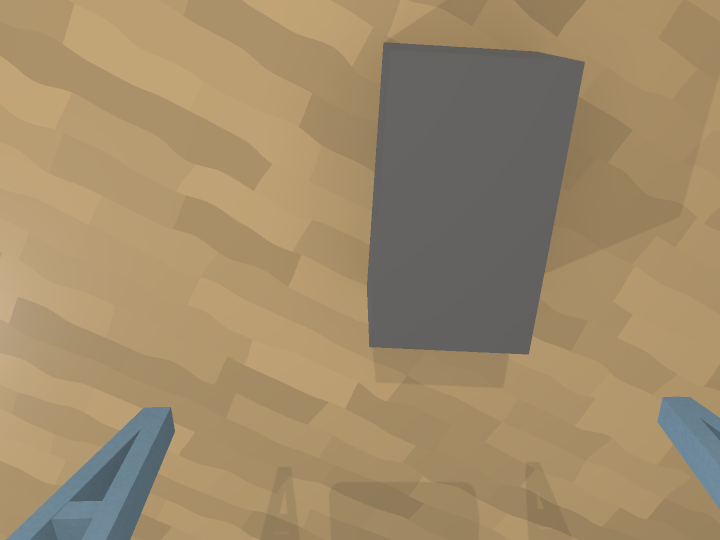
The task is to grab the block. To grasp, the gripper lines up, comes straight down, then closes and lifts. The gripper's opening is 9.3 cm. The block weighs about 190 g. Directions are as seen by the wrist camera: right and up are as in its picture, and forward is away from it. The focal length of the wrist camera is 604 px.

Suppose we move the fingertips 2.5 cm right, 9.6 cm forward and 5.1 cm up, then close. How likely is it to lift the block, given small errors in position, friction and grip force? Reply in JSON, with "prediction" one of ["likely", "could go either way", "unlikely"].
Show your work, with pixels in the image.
Open fingertips: [329, 204] and [596, 198]
Their height above the table: 0.9 cm
Way in: clear.
The fingers overlap it by 3.7 cm from their tips.
Width at the pads: 5.1 cm
Once gripped, the pads press on it head-on.
Weight: about 190 g
Center of mass: [455, 196], 0.6 cm horizontally from the middle of where it's gripped
The pads can hold that.
Answer: {"prediction": "likely"}
